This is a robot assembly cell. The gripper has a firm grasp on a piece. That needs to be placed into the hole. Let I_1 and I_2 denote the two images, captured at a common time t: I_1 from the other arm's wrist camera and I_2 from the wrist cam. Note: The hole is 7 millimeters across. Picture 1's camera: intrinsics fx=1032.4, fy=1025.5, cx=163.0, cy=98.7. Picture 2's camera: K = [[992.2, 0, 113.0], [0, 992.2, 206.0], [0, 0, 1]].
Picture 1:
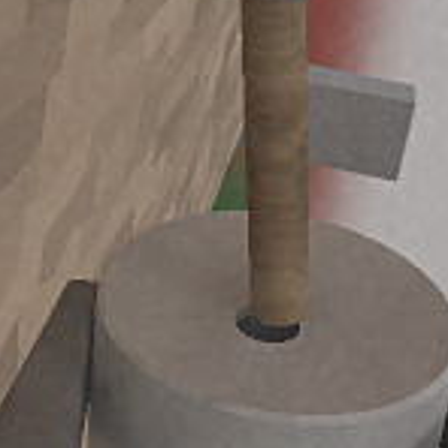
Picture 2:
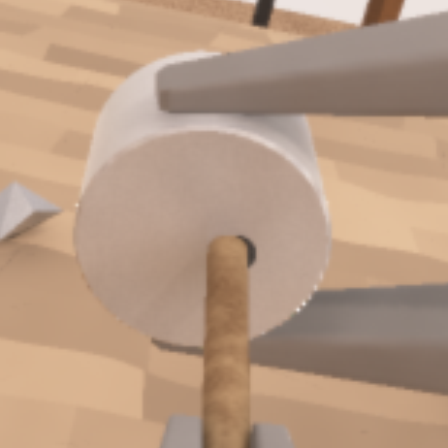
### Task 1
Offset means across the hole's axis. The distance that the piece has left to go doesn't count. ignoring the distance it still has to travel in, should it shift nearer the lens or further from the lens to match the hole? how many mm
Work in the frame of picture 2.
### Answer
further from the lens, 1.4 mm
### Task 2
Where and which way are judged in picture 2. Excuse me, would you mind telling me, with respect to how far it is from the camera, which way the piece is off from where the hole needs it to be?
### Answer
Too near the camera
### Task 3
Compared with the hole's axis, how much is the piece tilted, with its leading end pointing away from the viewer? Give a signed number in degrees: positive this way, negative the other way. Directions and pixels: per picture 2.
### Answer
-8.2
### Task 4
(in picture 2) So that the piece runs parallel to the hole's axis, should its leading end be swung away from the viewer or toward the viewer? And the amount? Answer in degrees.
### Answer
8.2° away
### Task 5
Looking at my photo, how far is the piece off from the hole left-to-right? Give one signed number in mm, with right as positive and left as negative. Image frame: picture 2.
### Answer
-1.0 mm
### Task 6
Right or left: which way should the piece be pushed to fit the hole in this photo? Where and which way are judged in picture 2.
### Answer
It should be pushed to the right.
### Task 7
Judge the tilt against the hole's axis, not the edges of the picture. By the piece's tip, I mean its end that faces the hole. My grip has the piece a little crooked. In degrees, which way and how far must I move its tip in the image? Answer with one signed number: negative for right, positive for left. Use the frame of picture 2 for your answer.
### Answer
2.0°
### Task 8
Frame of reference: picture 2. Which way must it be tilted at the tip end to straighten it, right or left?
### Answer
left
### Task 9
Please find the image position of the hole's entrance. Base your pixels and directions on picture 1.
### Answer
(267, 323)
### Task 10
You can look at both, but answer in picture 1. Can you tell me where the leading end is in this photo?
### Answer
(279, 314)
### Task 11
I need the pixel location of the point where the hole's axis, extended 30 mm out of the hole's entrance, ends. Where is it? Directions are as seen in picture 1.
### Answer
(306, 64)
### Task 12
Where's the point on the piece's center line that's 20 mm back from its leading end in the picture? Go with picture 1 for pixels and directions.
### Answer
(276, 146)
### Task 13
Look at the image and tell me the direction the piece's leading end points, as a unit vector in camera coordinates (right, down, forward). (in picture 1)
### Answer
[0.06, 0.93, 0.37]
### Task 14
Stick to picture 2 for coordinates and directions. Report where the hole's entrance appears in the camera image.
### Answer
(234, 254)
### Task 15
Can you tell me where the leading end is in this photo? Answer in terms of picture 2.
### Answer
(227, 248)
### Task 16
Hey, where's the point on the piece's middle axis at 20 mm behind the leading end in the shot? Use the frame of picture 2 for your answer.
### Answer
(226, 339)
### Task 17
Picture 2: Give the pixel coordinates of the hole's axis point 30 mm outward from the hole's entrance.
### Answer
(240, 374)
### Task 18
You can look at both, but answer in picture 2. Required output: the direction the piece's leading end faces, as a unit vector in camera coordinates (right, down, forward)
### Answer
[0.10, -0.60, 0.79]
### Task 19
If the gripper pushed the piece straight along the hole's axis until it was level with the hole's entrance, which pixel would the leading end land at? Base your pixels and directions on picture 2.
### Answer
(227, 246)
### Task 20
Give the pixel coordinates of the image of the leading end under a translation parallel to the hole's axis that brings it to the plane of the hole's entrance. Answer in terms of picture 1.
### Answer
(279, 318)
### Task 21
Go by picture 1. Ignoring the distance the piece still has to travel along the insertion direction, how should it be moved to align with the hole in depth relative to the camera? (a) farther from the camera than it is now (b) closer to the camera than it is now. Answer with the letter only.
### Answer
b
